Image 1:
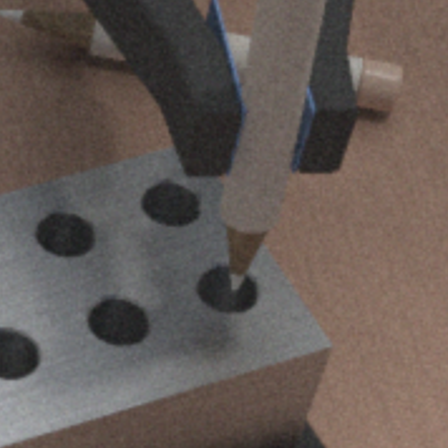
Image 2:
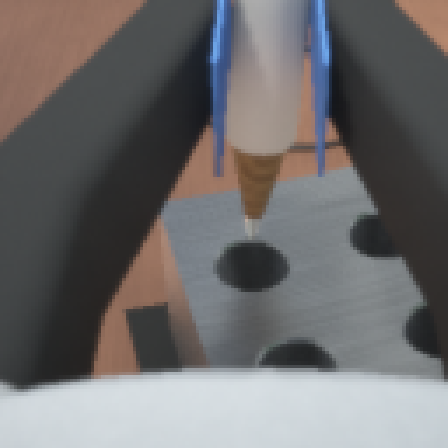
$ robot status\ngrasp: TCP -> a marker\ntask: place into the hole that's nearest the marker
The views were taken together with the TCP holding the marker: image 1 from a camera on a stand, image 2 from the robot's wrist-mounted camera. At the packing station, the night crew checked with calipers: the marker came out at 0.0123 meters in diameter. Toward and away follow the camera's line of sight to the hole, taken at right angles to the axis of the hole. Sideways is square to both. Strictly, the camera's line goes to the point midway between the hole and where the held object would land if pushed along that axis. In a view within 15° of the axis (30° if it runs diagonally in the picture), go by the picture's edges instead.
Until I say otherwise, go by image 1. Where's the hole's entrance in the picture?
[227, 288]
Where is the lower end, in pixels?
[234, 288]
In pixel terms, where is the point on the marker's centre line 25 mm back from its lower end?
[249, 213]
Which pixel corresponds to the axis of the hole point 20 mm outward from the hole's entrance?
[245, 229]
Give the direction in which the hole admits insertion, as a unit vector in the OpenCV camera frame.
[0.01, 0.63, 0.78]
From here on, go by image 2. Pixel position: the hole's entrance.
[252, 264]
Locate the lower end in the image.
[252, 236]
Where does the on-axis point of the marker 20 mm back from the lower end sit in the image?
[258, 158]
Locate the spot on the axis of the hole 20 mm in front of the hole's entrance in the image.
[251, 188]
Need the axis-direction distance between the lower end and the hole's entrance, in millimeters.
4.2
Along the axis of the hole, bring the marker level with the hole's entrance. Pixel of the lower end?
[252, 251]
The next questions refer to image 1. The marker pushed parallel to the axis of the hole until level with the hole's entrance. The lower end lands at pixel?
[231, 300]
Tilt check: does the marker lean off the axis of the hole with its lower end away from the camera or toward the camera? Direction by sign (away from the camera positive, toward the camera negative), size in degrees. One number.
1.4
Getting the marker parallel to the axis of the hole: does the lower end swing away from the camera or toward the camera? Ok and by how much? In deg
1.4° toward
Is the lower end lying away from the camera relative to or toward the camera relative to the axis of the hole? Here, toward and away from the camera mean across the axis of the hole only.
toward
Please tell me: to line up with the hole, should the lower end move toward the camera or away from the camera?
away
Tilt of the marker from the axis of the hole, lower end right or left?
right
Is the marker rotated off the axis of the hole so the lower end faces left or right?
right
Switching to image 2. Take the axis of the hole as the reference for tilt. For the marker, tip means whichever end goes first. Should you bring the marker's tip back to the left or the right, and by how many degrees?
The right, 3.7°
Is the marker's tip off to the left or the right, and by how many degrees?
The left, 3.7°
